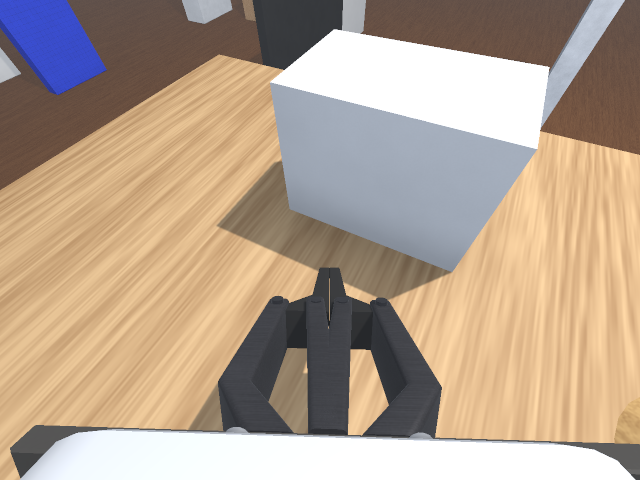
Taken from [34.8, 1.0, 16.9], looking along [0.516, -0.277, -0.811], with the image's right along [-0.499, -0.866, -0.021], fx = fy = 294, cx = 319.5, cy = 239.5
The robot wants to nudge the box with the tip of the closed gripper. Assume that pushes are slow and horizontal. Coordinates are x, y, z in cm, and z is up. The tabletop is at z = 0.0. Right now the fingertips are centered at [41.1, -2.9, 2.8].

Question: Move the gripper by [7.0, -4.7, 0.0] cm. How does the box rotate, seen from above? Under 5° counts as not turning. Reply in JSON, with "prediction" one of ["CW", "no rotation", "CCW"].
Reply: {"prediction": "CW"}

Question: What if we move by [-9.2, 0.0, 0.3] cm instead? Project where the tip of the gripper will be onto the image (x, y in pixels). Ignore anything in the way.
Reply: [459, 472]

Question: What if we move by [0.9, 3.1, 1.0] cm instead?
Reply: [267, 287]
